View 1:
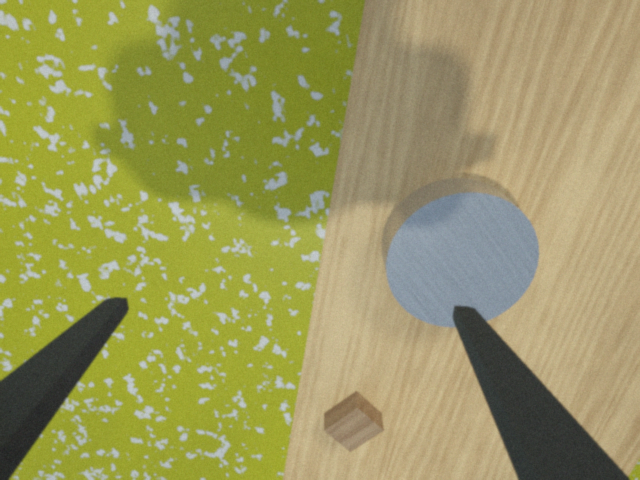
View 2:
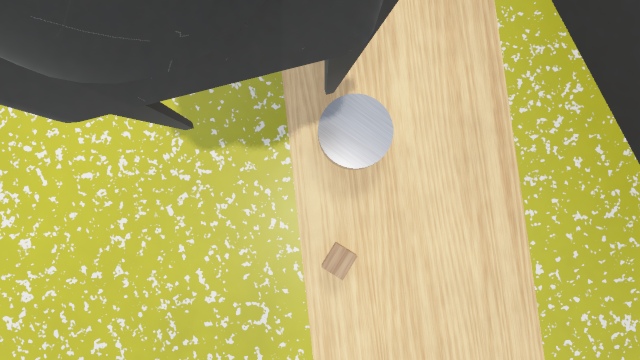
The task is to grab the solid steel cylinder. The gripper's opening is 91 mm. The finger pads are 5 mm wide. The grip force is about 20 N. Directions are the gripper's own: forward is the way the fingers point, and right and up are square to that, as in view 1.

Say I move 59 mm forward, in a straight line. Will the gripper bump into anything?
No.
